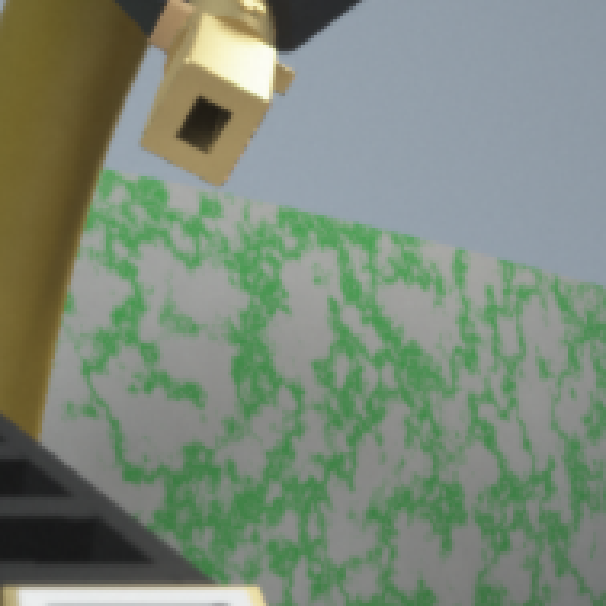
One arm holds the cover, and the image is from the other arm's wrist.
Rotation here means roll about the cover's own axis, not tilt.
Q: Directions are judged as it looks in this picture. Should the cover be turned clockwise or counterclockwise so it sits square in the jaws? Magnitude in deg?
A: 32° counterclockwise
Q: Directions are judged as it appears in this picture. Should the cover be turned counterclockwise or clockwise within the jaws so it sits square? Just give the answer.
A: Counterclockwise
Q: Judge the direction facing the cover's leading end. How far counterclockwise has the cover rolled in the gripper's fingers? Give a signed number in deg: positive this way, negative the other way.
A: -32
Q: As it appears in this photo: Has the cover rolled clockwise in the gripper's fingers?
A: Yes
